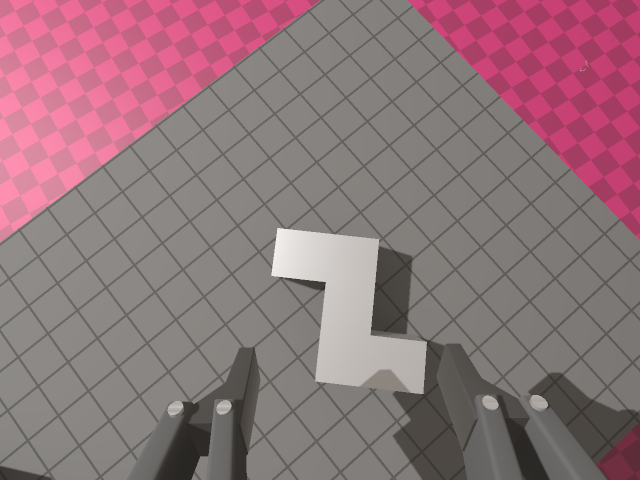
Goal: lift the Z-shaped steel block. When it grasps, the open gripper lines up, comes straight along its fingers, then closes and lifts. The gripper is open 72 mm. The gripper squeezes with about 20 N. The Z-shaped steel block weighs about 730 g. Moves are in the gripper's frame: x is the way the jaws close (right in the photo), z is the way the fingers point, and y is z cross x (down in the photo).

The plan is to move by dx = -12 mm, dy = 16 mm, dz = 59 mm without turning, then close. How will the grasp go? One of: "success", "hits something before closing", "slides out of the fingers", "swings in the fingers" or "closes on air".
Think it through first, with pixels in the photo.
Open fingertips: (256, 294) and (382, 292)
Their height above the table: 20 mm
Way in: clear.
The fingers overlap it by 13 mm from their tips.
Width at the pads: 34 mm
Once gripped, the pads press on it head-on.
Weight: about 730 g
Center of mass: (346, 306)
The pads can hold that.
Answer: success

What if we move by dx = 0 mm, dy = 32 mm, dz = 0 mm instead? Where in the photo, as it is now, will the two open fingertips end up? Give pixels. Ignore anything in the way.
(266, 410) and (427, 408)

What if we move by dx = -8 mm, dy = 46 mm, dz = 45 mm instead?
(265, 350) and (388, 347)

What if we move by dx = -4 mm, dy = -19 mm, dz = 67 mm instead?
(265, 233) and (400, 231)

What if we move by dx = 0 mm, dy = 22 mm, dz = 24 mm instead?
(270, 352) and (417, 349)
